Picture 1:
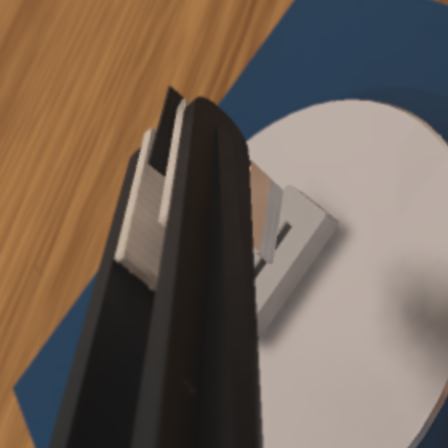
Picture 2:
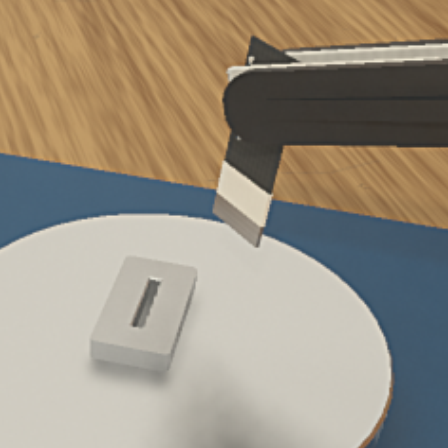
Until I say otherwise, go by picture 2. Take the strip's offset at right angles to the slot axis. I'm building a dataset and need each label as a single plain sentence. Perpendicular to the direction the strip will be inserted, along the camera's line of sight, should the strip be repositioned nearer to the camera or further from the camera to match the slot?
It should be repositioned nearer to the camera.
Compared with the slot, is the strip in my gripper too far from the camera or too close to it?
It's too far from the camera.
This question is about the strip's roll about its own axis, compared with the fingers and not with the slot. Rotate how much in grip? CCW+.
+27°
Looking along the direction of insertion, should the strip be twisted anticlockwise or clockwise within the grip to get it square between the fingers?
anticlockwise
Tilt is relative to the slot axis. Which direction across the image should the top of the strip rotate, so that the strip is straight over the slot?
Left
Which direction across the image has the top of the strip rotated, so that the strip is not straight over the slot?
Right
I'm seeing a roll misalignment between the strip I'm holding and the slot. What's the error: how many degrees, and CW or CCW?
42° CCW
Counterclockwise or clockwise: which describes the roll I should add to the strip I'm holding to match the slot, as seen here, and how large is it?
Clockwise, 42°.
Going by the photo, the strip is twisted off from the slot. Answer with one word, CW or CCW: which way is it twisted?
CCW
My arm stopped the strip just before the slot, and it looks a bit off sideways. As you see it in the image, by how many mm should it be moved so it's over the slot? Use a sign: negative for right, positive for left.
+14.4 mm
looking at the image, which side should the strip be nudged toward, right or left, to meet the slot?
left
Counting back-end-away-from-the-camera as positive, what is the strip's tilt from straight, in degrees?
6 degrees
